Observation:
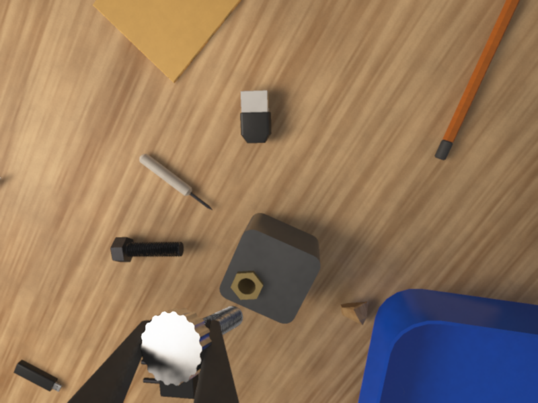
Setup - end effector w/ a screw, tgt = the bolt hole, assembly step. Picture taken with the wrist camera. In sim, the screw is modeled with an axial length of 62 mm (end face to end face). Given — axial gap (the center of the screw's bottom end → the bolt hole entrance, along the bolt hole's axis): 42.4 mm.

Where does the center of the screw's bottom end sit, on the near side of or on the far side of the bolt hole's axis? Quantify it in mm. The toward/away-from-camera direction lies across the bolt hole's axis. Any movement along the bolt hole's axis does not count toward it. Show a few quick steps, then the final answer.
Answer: Tip at (233, 316), bolt hole at (246, 286)
Gap along the axis ≈ 42.4 mm
Pushed straight in, it lands at (246, 281)
Its miss has a component of 4.1 px to the near side
Scale that way ≈ 1.32 px/mm
Offset = 4.1 / 1.32 = 3.1 mm
So: 3.1 mm to the near side
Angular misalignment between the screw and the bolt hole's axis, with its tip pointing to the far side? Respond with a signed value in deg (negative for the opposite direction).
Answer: 14
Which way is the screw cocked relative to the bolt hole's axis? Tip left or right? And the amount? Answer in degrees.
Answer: 19 degrees right
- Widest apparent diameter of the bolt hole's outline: 18 px
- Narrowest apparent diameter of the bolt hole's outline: 16 px
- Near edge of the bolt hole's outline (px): (249, 278)
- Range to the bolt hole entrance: 25.2 cm
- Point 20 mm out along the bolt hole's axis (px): (241, 301)
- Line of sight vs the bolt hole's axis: 29 degrees
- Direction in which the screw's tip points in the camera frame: [0.32, 0.10, 0.94]
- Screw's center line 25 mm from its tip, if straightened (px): (223, 344)
